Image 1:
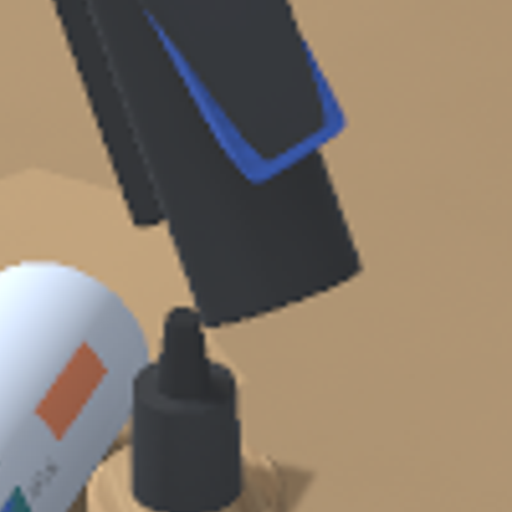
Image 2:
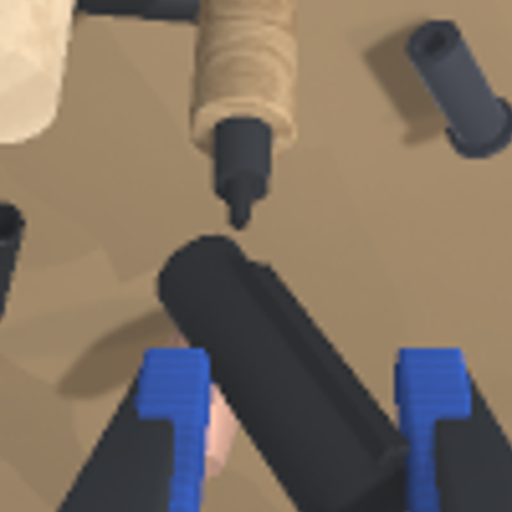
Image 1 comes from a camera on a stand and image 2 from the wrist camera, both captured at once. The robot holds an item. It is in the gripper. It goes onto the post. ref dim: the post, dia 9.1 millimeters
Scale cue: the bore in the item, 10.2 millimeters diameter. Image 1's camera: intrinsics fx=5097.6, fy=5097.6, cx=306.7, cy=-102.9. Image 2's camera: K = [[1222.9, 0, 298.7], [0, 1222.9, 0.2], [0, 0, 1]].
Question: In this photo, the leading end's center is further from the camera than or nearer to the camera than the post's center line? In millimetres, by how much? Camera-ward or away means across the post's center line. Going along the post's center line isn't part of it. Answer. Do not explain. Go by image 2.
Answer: 6.6 mm further
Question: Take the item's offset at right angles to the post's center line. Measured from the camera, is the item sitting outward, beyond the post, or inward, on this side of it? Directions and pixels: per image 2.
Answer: Outward
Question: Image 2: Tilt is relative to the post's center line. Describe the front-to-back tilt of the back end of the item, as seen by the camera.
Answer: Leaning toward the camera
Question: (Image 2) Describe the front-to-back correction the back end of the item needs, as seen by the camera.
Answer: Leaning away from the camera
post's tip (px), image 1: [183, 316]
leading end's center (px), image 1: [283, 299]
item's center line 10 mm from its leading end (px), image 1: [240, 177]
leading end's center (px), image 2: [197, 270]
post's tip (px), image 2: [238, 224]
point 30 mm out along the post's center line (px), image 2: [230, 430]
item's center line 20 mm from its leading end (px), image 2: [268, 371]
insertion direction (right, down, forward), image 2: [0.00, -0.70, 0.71]
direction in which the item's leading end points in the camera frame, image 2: [-0.51, -0.49, 0.71]
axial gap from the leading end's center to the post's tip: 3.5 mm
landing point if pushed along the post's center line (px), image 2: [198, 249]
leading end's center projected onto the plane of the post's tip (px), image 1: [284, 337]
